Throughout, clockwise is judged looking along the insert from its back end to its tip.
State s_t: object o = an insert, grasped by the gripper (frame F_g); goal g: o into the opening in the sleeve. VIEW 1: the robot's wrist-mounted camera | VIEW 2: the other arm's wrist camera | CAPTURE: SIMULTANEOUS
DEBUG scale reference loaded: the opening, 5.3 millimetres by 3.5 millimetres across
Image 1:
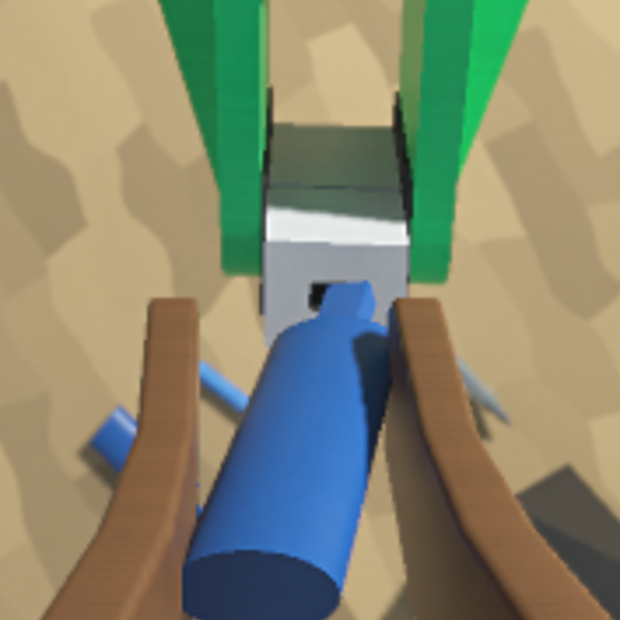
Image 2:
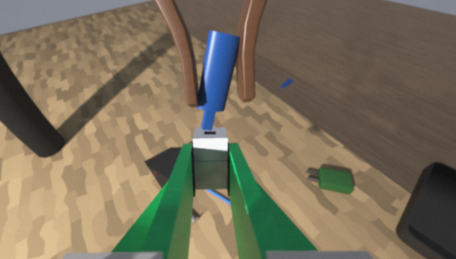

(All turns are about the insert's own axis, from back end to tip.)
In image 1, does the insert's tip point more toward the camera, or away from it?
away
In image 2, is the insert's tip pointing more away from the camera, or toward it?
away
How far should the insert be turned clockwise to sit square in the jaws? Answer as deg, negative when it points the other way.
+17
